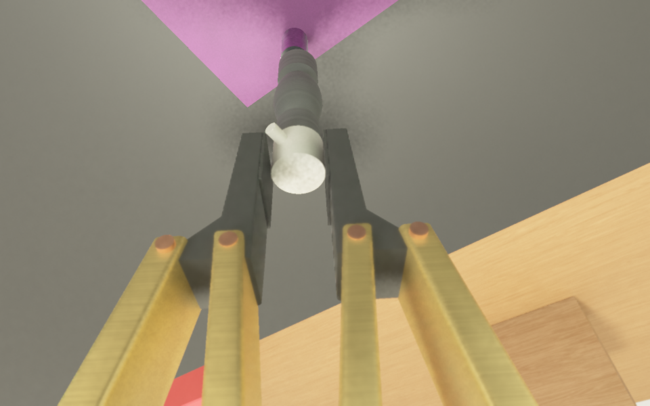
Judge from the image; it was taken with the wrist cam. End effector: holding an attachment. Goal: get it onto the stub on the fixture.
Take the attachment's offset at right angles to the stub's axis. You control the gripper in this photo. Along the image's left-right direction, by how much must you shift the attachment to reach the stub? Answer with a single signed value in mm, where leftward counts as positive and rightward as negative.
+2 mm
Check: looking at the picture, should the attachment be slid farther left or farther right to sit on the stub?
Farther left
